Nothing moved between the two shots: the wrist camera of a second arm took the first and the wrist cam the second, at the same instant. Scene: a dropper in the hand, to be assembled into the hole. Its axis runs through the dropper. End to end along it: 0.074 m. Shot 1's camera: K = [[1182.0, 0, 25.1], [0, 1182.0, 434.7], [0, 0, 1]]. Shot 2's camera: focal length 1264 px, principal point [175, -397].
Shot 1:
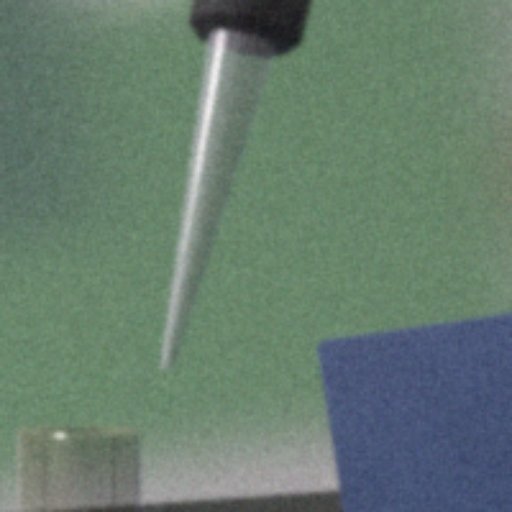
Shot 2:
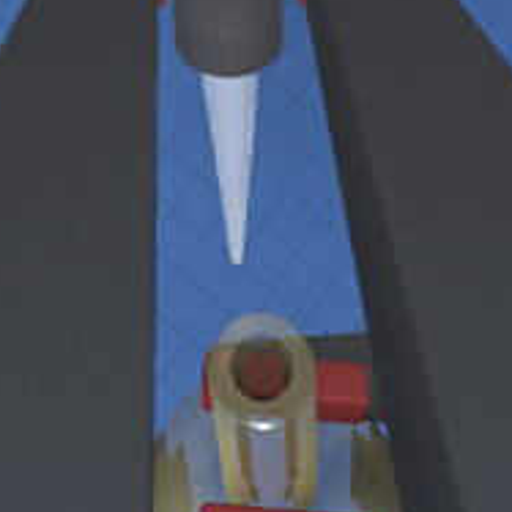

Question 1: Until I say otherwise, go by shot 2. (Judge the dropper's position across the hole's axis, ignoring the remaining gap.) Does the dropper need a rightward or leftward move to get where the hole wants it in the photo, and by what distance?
Rightward, 1.9 mm
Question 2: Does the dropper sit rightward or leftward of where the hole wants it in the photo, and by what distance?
Leftward, 1.9 mm
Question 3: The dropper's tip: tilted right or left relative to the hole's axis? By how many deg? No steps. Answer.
Left, 2 degrees
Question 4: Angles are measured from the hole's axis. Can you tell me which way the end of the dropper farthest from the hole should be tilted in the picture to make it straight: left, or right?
Left
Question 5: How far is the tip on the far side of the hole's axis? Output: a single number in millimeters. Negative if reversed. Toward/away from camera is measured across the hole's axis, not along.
9.8
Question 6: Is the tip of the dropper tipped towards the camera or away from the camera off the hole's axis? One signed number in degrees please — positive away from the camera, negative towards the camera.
-12
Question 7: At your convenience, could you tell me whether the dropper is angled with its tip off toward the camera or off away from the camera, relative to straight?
Toward
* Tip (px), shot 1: [166, 368]
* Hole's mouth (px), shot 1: [78, 429]
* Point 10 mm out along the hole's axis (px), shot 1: [79, 334]
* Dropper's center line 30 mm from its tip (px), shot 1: [231, 88]
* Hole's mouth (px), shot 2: [261, 366]
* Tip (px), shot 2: [236, 258]
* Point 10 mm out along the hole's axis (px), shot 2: [258, 330]
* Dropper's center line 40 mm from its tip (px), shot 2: [228, 7]
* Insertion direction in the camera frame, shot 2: [0.07, 0.79, 0.61]
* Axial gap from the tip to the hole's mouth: 6.4 mm
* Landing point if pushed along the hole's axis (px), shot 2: [238, 282]
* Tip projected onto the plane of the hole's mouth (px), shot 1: [166, 427]
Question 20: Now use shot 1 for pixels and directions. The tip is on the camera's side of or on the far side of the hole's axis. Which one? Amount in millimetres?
Far side, 3.7 mm
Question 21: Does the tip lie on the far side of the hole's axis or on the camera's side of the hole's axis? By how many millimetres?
Far side, 3.7 mm
